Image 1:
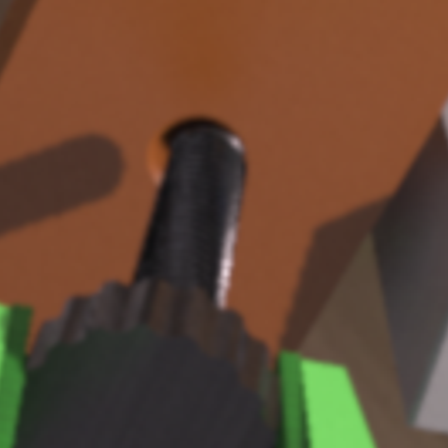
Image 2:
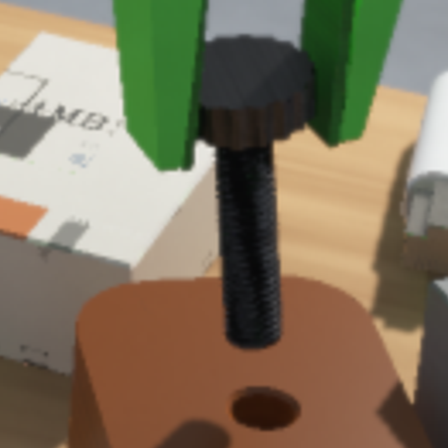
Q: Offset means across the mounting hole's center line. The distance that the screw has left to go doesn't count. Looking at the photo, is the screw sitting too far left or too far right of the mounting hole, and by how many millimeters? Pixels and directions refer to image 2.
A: Too far left, 2.2 mm
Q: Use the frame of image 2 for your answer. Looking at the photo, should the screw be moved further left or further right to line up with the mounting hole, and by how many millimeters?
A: Further right, 2.2 mm
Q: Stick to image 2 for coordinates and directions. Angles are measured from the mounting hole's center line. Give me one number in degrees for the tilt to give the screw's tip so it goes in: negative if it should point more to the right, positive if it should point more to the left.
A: +7°
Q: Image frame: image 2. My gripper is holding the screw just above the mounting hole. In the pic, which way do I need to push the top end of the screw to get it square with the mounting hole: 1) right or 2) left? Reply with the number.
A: 1
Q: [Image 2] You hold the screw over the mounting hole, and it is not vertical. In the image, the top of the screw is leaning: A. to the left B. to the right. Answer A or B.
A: A
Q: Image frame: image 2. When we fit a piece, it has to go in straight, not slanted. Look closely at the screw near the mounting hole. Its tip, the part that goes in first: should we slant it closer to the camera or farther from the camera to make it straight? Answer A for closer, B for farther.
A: A
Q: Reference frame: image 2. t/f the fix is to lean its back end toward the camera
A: false
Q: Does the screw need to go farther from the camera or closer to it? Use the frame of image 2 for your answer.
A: Closer to the camera, by 4.3 mm.
